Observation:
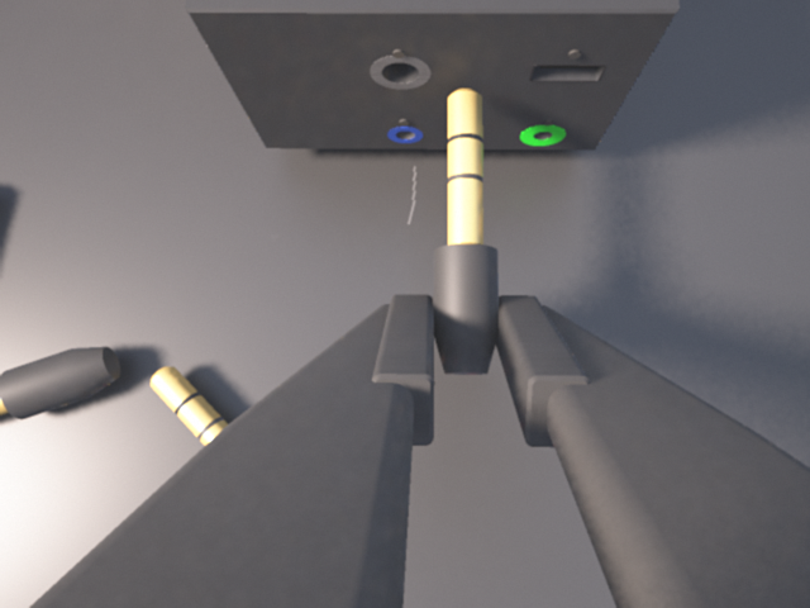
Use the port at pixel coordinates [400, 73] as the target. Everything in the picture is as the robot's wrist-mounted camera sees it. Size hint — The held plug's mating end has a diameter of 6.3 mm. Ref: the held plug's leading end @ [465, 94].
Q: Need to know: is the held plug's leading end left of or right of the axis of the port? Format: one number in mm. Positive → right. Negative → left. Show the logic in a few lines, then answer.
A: Leading end at [465, 94], port at [400, 73]
Gap along the axis ≈ 2.1 mm
Pushed straight in, it lands at [465, 84]
Its miss has a component of 64.8 px right
Scale that way ≈ 5.44 px/mm
Offset = 64.8 / 5.44 = 11.9 mm
Answer: 11.9
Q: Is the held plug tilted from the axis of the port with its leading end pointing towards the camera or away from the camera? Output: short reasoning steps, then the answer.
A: If it were straight, the held plug would be seen about 60° from end-on
It's seen about 62° from end-on
Its back end leans 62 - 60 = 2° away from the camera, so its leading end points towards the camera
Answer: towards
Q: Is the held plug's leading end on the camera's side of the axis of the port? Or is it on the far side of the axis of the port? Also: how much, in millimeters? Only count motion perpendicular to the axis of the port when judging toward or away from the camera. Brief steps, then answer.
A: Leading end at [465, 94], port at [400, 73]
Gap along the axis ≈ 2.1 mm
Pushed straight in, it lands at [465, 84]
Its miss has a component of 11.3 px away from the camera
Scale that way ≈ 2.97 px/mm
Offset = 11.3 / 2.97 = 3.8 mm
Answer: 3.8 mm to the far side
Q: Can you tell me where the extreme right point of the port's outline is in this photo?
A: [419, 73]
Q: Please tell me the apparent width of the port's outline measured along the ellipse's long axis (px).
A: 37
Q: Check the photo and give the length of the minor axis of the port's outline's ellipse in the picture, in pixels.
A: 21
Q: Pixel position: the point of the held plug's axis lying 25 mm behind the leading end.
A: [465, 224]
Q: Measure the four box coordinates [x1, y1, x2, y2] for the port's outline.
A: [381, 62, 418, 83]
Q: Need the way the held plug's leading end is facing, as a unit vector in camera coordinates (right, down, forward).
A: [0.01, -0.99, 0.16]
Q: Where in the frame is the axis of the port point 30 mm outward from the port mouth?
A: [397, 231]
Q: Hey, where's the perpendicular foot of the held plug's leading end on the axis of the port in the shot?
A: [400, 83]
